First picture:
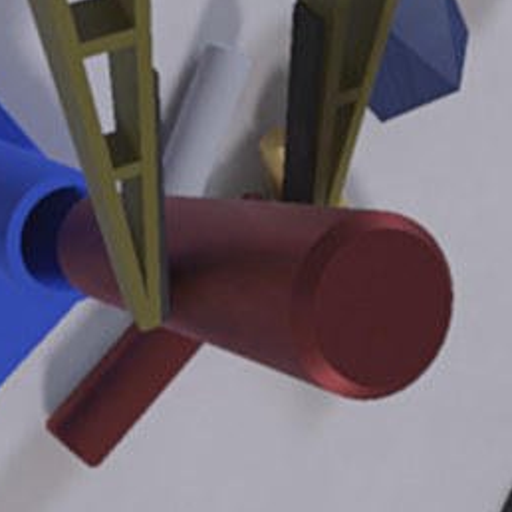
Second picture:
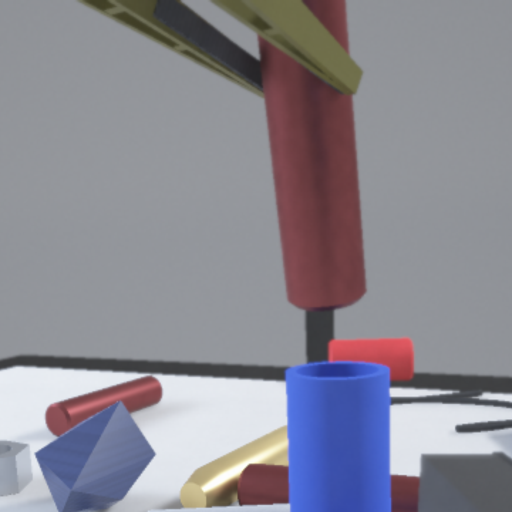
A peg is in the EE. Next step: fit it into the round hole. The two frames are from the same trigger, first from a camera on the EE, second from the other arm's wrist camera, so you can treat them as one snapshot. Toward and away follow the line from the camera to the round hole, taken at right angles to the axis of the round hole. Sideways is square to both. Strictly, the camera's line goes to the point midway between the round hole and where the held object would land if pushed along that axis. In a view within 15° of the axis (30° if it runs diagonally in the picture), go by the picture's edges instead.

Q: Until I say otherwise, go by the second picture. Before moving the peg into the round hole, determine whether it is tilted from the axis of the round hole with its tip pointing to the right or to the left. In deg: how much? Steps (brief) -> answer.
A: Tip at [327, 300]
50 mm back along its center line: [307, 88]
If it were straight, that would be at [322, 89]
The difference has a component of 14.4 px to the left
At about 4.39 px/mm, that's 14.4 / 4.39 = 3.3 mm
Its rear end leans asin(3.3 / 50) = 4° that way, so its tip points to the right
So: 4° right
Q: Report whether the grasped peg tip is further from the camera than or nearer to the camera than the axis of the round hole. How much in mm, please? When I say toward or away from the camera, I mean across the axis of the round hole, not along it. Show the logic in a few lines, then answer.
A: The second picture: tip at [327, 300], round hole at [337, 370]
The first picture: tip at [108, 245], round hole at [69, 239]
Let g be the gap along the axis, d the offset away from the second picture's camera, and s the offset to the right in the second picture
s ≈ -2.1 mm
In the second picture it looks 17.4 mm out along the axis: 0.98 g + 0.18 d = 17.4
In the first picture it looks 6.6 mm out along the axis: 0.48 g + 0.88 d - 0.01 s = 6.6
Solving: g = 18.2 mm, d = -2.5 mm
So: 2.5 mm nearer
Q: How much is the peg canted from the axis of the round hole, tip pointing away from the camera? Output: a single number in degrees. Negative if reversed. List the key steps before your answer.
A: If it were straight, the peg would be seen about 85° from end-on
It's seen about 72° from end-on
Its rear end leans 85 - 72 = 13° nearer to the camera, so its tip points further from the camera
So: 13
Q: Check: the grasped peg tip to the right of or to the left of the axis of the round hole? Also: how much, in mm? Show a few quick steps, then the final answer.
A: Tip at [327, 300], round hole at [337, 370]
Gap along the axis ≈ 18.1 mm
Pushed straight in, it lands at [328, 371]
Its miss has a component of 8.5 px to the left
Scale that way ≈ 3.98 px/mm
Offset = 8.5 / 3.98 = 2.1 mm
So: 2.1 mm left
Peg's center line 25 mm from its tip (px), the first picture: [157, 256]
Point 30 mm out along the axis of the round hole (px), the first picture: [144, 278]
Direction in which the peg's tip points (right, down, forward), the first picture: [-0.37, -0.14, 0.92]
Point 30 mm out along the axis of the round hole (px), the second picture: [334, 251]
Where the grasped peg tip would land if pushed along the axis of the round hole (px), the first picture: [65, 224]
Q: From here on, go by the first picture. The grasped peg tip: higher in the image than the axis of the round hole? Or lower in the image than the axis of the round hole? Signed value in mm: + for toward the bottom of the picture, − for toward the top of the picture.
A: -2.2
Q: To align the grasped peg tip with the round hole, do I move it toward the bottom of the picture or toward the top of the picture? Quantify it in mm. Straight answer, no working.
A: 2.2 mm down
